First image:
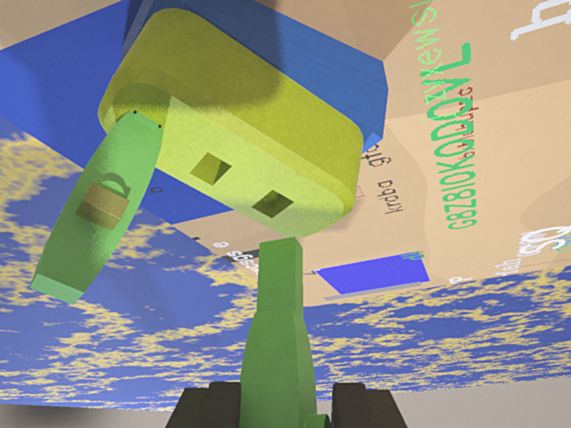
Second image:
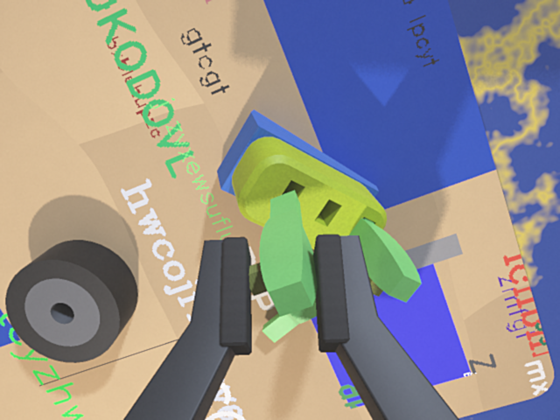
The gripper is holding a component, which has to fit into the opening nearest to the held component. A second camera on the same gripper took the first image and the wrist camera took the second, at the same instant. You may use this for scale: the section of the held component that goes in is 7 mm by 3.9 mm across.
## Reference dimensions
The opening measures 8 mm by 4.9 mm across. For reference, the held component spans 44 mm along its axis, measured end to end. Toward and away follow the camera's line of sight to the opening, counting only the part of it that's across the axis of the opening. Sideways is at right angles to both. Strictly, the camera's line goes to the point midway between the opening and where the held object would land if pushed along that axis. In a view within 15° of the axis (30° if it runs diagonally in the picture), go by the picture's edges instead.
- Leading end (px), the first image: (281, 244)
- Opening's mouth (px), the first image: (272, 204)
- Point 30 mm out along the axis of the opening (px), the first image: (230, 358)
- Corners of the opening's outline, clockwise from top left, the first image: (251, 207), (272, 189), (294, 201), (271, 218)
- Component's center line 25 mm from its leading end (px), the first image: (278, 385)
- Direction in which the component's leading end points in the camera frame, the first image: [0.01, -0.84, 0.54]
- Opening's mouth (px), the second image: (290, 194)
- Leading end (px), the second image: (285, 200)
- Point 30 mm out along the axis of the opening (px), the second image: (320, 250)
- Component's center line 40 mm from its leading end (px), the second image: (289, 286)
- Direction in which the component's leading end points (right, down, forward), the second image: [-0.01, -0.43, 0.90]
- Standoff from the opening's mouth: 0.0070 m
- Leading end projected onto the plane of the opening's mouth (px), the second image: (279, 189)
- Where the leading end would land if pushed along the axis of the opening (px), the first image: (288, 213)
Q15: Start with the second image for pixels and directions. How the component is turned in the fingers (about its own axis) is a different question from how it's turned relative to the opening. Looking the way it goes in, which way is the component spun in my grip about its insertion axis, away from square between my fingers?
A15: Counterclockwise
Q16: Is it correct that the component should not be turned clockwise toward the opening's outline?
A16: Yes
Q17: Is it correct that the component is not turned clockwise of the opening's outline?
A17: No
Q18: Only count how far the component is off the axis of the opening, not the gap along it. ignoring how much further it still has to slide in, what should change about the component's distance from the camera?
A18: make it farther
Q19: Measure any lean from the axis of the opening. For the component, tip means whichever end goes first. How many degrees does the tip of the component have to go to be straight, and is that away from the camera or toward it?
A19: 7°, toward the camera
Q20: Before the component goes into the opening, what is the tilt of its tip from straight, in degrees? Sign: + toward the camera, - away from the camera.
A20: -7°
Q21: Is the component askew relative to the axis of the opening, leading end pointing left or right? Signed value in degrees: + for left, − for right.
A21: -9
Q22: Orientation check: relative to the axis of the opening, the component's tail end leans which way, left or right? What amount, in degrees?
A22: Left, 9 degrees
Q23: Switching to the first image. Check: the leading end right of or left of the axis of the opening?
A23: Right
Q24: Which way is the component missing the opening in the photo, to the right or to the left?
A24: It's missing it to the right.
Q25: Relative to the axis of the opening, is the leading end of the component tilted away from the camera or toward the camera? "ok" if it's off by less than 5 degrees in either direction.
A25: ok
